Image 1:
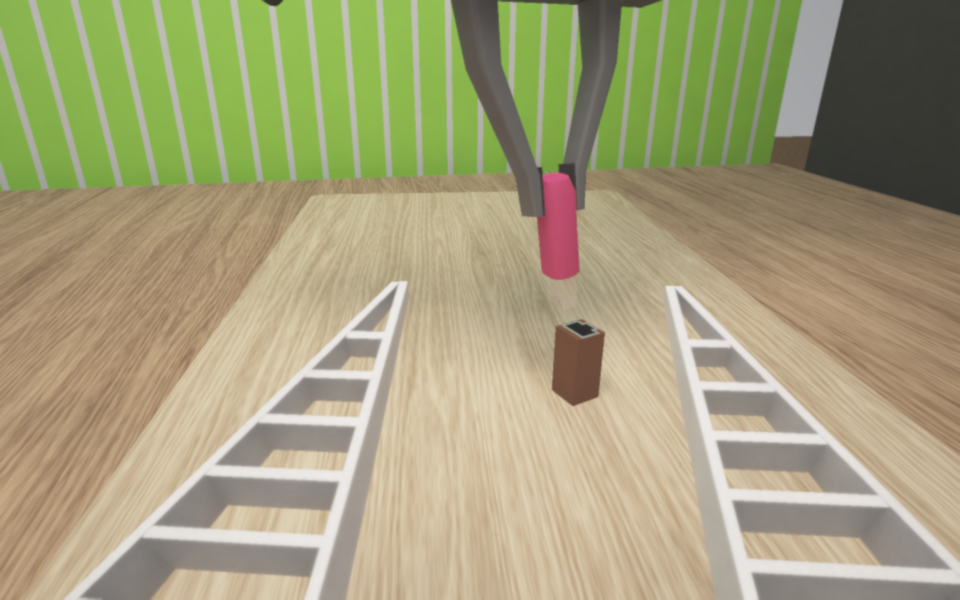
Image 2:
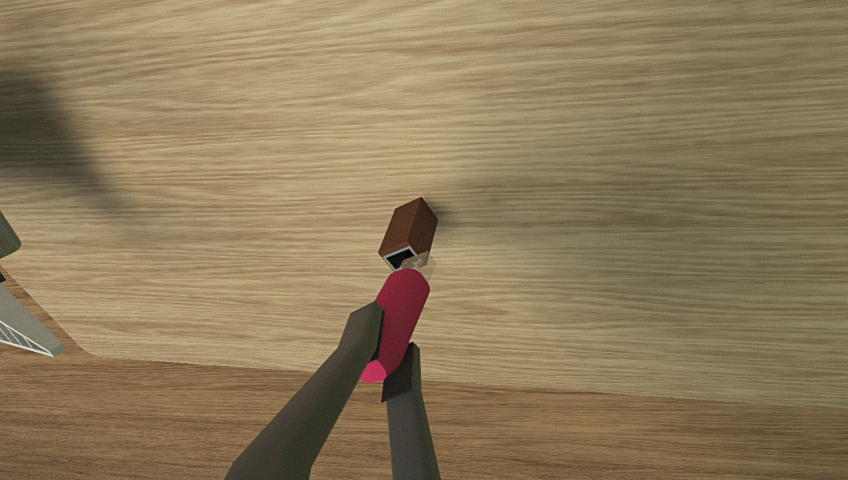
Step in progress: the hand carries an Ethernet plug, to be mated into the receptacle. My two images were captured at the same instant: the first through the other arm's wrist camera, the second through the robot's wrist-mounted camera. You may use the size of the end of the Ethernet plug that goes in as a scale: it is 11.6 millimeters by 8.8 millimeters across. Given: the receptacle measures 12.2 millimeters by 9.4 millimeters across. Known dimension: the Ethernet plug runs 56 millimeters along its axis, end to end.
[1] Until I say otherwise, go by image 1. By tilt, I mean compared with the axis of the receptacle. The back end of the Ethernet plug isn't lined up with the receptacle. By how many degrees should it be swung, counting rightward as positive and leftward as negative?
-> +7°
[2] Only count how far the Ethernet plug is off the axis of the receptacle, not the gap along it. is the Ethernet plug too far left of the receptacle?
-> yes
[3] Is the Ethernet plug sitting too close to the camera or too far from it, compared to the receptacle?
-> Too far
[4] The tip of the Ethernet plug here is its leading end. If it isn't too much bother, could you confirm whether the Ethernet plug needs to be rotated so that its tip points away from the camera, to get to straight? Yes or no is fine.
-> No
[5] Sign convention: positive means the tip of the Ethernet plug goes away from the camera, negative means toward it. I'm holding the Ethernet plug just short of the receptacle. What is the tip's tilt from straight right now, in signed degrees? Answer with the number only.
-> 6
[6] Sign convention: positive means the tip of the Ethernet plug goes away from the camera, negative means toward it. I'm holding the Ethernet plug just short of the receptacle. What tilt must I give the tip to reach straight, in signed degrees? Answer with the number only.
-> -6
